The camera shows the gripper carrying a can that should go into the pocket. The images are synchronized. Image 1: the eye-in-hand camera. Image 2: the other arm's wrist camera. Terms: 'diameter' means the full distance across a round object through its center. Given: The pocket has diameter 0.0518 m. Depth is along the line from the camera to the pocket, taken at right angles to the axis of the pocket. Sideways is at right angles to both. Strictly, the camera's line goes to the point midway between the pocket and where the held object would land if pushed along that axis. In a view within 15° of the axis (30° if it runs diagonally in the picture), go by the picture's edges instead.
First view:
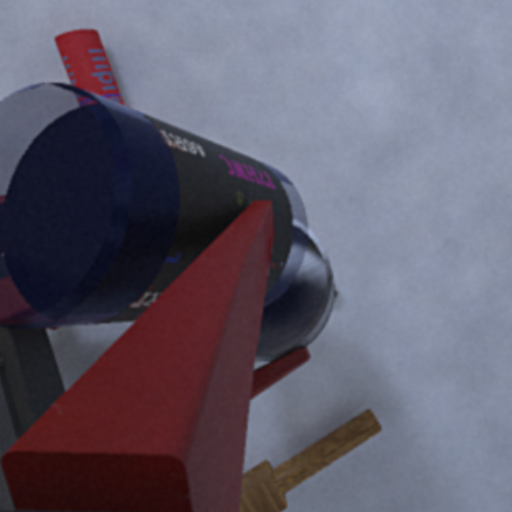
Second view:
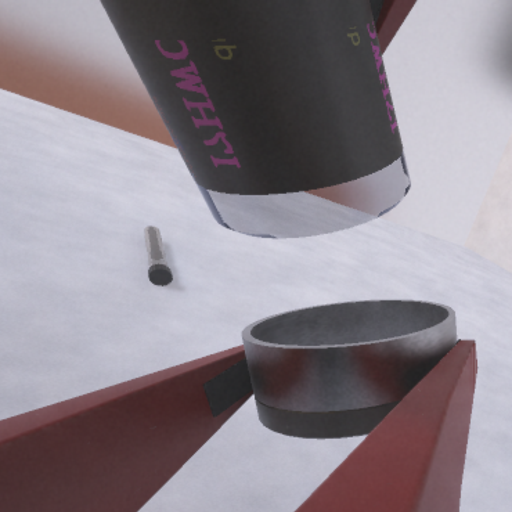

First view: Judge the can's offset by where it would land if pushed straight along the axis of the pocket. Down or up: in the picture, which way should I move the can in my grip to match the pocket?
down
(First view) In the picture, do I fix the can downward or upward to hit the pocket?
Fix it downward in the picture.
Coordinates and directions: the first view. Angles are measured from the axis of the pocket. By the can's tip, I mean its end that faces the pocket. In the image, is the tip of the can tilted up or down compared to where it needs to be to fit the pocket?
up
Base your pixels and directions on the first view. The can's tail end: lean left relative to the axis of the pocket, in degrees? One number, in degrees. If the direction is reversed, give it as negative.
+20
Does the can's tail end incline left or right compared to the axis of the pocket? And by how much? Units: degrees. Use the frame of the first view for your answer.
left, 20°
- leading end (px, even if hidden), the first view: (241, 235)
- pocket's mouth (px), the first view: (257, 281)
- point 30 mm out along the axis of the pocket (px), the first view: (241, 264)
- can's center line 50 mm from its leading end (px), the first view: (127, 217)
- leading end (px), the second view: (320, 200)
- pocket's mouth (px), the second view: (357, 319)
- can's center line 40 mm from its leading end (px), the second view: (258, 30)
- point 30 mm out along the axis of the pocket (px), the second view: (342, 212)
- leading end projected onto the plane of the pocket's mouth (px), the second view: (337, 315)
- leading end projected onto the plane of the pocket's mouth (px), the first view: (259, 259)
